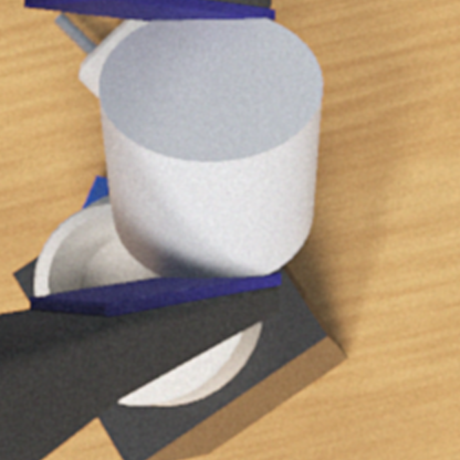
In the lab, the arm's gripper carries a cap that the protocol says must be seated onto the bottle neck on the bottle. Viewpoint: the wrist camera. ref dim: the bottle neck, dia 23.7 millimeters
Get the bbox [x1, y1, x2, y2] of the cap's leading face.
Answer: [112, 136, 312, 287]

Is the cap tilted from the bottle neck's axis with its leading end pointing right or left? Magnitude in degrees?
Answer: 7° left

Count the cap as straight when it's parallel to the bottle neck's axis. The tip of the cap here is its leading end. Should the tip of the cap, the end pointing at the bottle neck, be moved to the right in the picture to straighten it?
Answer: Yes

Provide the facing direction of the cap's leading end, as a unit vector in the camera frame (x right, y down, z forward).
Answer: [-0.04, 0.71, 0.71]

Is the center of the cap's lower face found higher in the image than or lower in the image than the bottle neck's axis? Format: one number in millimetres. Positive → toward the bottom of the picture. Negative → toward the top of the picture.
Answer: -8

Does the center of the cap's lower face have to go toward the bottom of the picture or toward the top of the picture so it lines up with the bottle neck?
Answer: down

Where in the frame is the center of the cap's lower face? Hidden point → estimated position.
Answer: (213, 207)

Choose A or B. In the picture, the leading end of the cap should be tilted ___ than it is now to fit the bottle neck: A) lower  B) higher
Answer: B

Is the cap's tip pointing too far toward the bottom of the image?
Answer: Yes

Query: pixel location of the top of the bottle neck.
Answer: (110, 278)

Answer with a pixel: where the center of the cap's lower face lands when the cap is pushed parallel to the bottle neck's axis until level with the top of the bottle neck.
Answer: (228, 224)

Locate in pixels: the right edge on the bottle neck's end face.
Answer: (185, 278)
